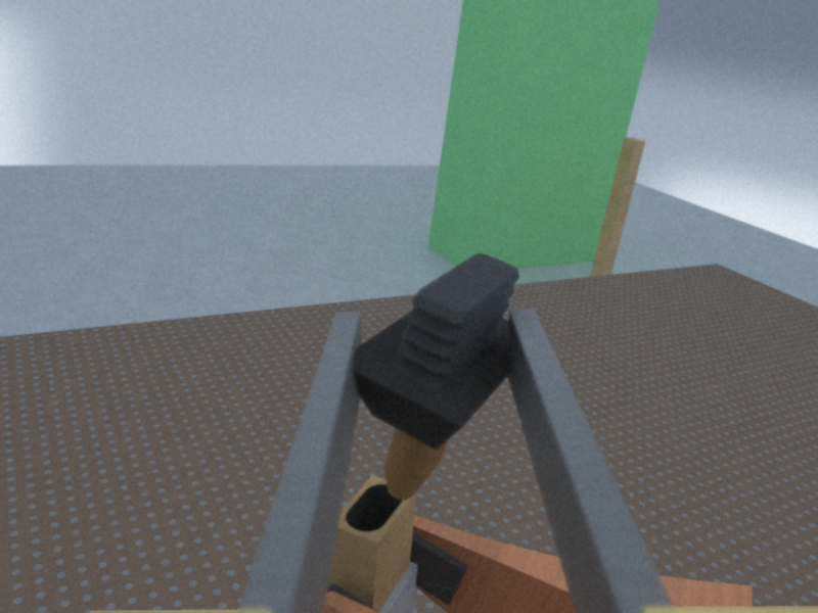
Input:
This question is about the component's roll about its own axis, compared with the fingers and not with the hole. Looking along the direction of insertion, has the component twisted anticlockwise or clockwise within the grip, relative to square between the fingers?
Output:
clockwise
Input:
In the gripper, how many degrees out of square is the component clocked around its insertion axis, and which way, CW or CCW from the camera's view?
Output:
28° CW
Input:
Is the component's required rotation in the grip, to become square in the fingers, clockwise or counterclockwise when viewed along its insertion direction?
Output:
Counterclockwise
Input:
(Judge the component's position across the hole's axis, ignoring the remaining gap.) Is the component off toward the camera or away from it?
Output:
toward
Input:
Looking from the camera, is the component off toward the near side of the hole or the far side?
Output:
Near side
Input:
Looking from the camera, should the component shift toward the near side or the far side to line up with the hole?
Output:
Far side
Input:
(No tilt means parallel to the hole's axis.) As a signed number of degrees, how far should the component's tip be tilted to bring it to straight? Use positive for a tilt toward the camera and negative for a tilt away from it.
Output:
+5°
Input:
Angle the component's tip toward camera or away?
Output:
toward
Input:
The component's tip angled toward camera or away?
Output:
away
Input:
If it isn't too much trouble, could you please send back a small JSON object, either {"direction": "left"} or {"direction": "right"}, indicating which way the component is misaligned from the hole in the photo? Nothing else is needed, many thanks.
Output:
{"direction": "right"}
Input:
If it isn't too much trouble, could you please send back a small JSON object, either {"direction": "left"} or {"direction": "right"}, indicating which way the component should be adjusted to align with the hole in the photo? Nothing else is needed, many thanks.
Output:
{"direction": "left"}
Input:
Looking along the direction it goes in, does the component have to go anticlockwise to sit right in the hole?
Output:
Yes
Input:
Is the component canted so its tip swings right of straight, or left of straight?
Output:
Left
